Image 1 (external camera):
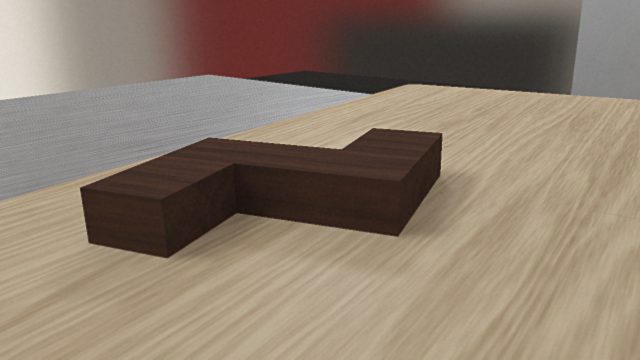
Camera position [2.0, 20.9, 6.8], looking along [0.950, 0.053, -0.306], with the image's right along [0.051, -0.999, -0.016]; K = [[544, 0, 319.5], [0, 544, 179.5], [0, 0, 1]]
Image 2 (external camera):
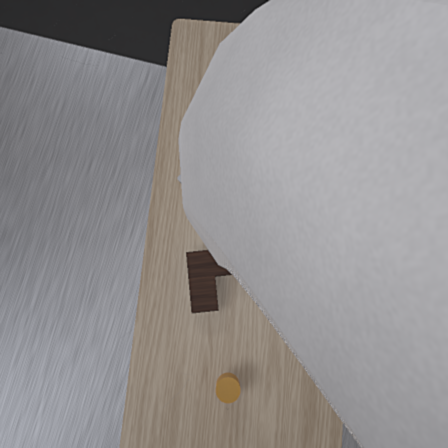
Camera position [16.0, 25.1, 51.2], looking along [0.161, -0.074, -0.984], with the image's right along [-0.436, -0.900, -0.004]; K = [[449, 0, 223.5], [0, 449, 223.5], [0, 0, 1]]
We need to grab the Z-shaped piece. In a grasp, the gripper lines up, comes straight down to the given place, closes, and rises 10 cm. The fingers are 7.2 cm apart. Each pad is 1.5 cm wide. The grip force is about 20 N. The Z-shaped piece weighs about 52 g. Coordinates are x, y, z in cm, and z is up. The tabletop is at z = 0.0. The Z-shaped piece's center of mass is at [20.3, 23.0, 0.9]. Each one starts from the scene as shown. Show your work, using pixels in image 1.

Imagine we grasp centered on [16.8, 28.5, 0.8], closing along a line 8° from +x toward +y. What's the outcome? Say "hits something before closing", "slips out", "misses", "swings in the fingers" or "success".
Open fingertips: [126, 183] and [52, 277]
Their height above the table: 0.8 cm
Way in: clear.
The fingers overlap it by 1.0 cm from their tips.
They meet a corner or a slope.
That's too steep for friction to hold.
Answer: slips out

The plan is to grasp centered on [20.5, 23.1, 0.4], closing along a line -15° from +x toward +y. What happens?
Open fingertips: [246, 228] and [320, 163]
Their height above the table: 0.4 cm
Way in: clear.
The fingers overlap it by 1.4 cm from their tips.
Width at the pads: 3.0 cm
Once gripped, the pads press on it head-on.
Weight: about 52 g
Center of mass: [290, 180], 0.2 cm horizontally from the middle of where it's gripped
The pads can hold that.
Answer: It's held firmly, and lifts cleanly.

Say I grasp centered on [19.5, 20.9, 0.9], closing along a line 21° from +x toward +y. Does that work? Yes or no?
Open fingertips: [318, 161] and [397, 227]
Their height above the table: 0.9 cm
Way in: clear.
The fingers overlap it by 0.9 cm from their tips.
Width at the pads: 4.9 cm
Once gripped, the pads press on it about 20° from head-on.
Weight: about 52 g
Center of mass: [290, 180], 2.1 cm horizontally from the middle of where it's gripped
The pads can hold that.
Answer: Yes

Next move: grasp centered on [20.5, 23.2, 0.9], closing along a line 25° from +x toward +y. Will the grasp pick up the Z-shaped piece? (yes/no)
Open fingertips: [258, 155] and [325, 212]
Their height above the table: 0.9 cm
Way in: clear.
The fingers overlap it by 0.9 cm from their tips.
Width at the pads: 3.7 cm
Once gripped, the pads press on it about 10° from head-on.
Weight: about 52 g
Center of mass: [290, 180], 0.1 cm horizontally from the middle of where it's gripped
The pads can hold that.
Answer: yes
